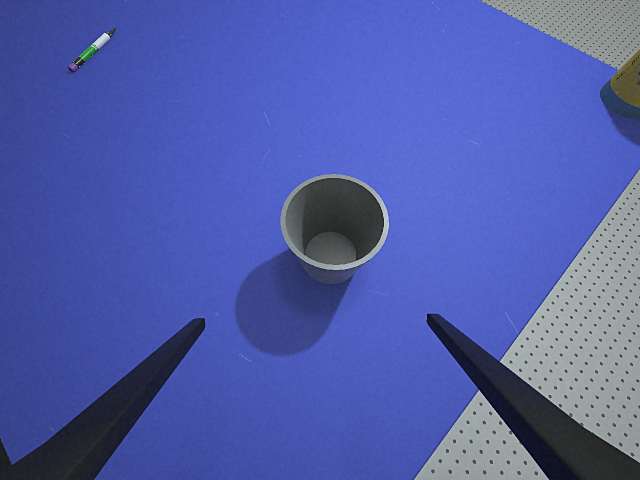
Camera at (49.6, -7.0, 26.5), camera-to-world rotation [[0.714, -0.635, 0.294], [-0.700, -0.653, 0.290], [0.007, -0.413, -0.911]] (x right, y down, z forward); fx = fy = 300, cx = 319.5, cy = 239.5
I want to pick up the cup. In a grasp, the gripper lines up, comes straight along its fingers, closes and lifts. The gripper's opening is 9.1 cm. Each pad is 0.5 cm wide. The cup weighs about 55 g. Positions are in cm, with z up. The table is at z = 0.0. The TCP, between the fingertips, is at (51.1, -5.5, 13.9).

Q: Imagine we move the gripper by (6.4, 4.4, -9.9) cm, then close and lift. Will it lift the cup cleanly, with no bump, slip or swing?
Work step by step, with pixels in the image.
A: Open fingertips: (279, 247) and (391, 245)
Their height above the table: 4.0 cm
Way in: clear.
The fingers overlap it by 4.4 cm from their tips.
Width at the pads: 6.5 cm
Once gripped, the pads press on it about 20° from head-on.
Weight: about 55 g
Center of mass: (332, 241)
The pads can hold that.
Answer: Yes.

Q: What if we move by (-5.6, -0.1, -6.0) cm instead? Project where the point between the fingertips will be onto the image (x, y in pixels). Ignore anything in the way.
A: (244, 415)

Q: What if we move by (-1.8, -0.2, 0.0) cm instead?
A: (286, 356)
